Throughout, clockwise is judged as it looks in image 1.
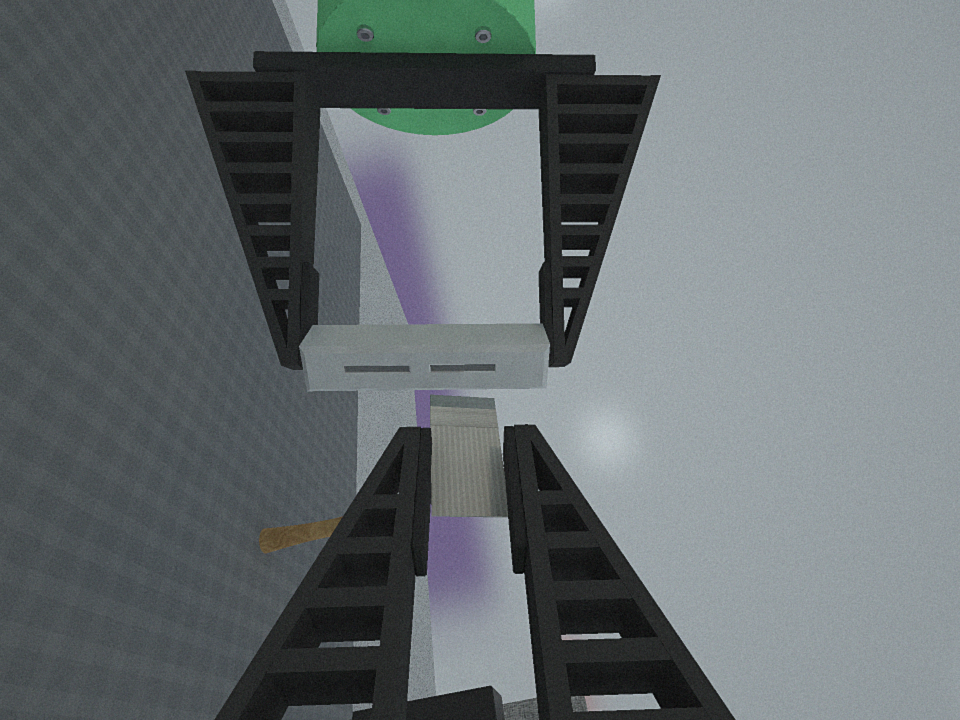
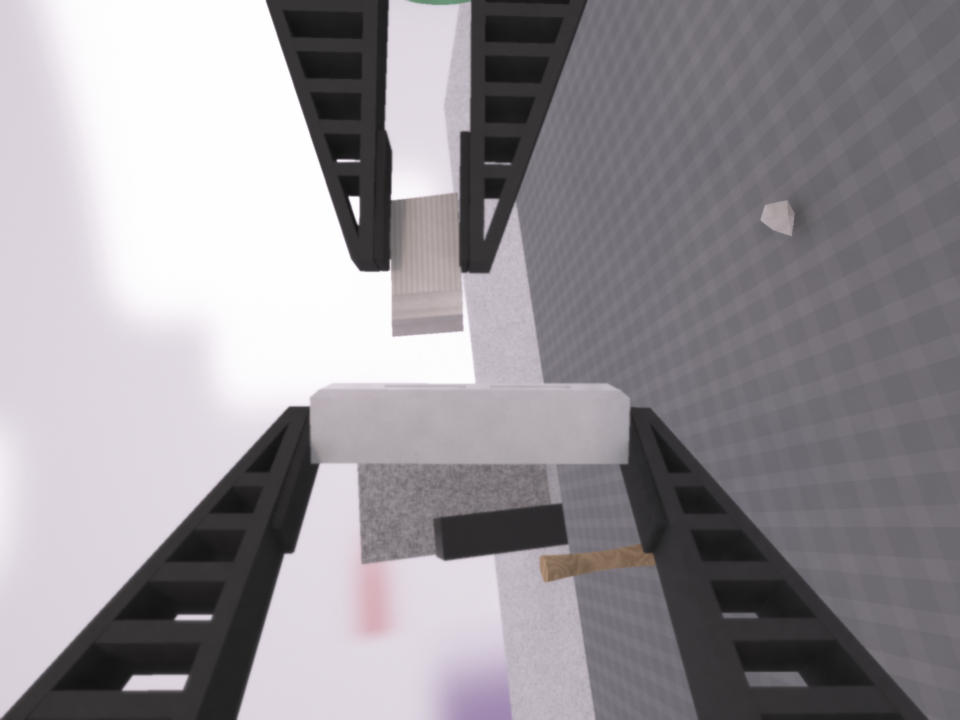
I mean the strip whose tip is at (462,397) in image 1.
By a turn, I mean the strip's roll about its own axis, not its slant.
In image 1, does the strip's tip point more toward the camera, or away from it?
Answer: away
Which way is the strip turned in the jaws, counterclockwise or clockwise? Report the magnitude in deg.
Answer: 9° clockwise
